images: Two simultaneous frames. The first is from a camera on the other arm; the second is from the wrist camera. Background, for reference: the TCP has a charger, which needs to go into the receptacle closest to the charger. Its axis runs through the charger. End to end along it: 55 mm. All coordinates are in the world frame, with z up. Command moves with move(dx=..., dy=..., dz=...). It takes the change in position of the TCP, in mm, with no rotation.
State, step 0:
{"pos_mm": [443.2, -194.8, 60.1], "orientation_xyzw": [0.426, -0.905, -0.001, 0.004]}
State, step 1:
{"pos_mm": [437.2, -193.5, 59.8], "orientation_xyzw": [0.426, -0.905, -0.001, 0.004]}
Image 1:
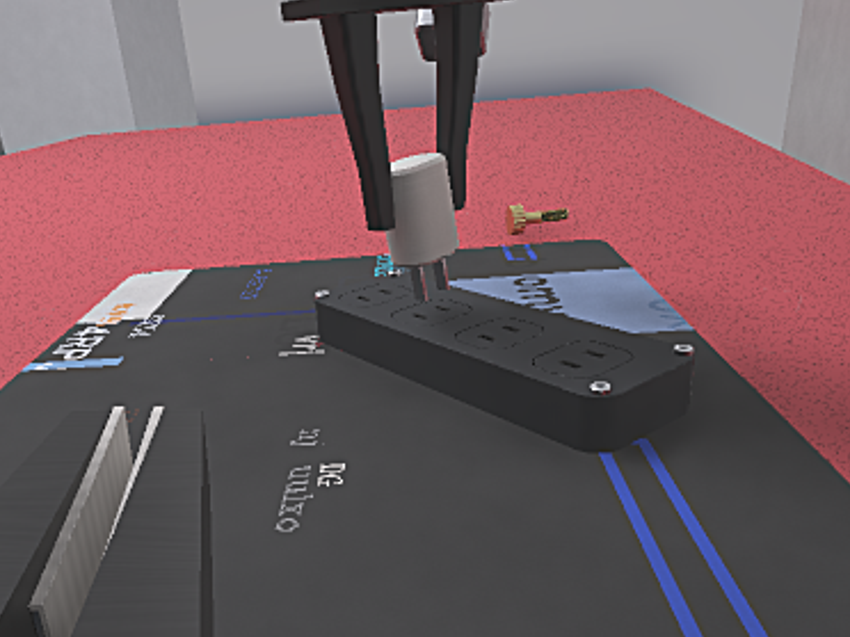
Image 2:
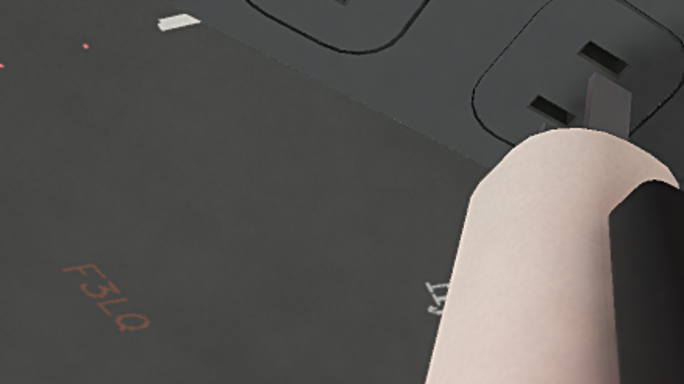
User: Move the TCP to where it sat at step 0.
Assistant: move(dx=6.0, dy=-1.3, dz=0.3)

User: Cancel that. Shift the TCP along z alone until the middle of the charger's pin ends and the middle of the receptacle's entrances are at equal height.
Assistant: move(dx=0.0, dy=0.0, dz=-7.0)
